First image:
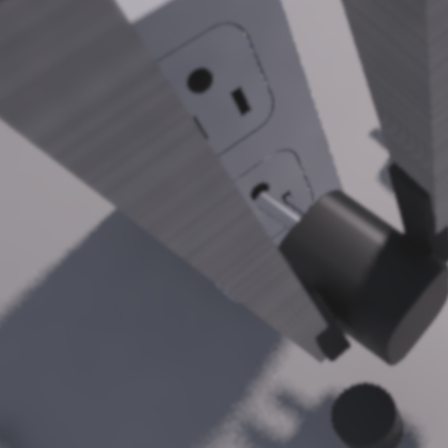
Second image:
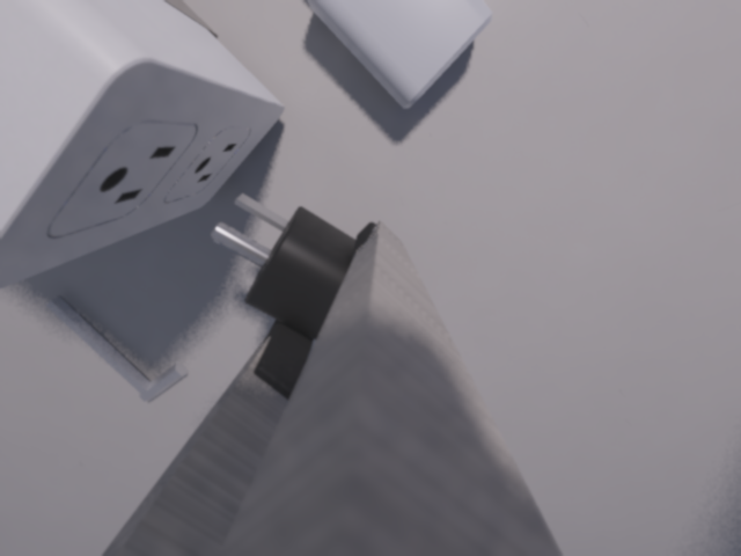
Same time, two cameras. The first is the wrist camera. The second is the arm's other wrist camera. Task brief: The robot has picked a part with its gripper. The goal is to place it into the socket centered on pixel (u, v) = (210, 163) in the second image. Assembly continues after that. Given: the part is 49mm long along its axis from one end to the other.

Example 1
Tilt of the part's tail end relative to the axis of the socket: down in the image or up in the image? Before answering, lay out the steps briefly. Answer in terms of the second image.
Tip at (221, 221)
30 mm back along its center line: (318, 277)
If it were straight, that would be at (306, 295)
The difference has a component of 21.7 px up in the image
At about 3.54 px/mm, that's 21.7 / 3.54 = 6.1 mm
Its tail end leans asin(6.1 / 30) = 12° that way, so its tip points down in the image
Answer: up

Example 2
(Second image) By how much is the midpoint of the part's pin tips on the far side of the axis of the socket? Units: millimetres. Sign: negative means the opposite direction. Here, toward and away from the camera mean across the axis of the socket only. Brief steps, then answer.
The second image: tip at (221, 221), socket at (210, 163)
The first image: tip at (267, 210), socket at (266, 203)
Let g be the gap along the axis, d the offset away from the second image's camera, and s the offset downward in the second image
s ≈ 10.2 mm
In the second image it looks 11.6 mm out along the axis: 0.98 g + 0.22 d - 0.01 s = 11.6
In the first image it looks -1.0 mm across the axis (right is positive): -0.51 d - 0.86 s = -1.0
Solving: g = 15.4 mm, d = -15.2 mm
Answer: -15.2
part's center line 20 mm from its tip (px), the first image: (328, 253)
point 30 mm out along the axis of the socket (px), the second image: (287, 232)
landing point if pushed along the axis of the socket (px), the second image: (173, 180)
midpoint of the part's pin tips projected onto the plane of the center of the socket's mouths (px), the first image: (231, 173)

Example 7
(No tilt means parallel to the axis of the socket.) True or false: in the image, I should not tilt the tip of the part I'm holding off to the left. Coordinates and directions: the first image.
True

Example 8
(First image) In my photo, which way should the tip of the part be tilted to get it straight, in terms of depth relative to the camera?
Away from the camera
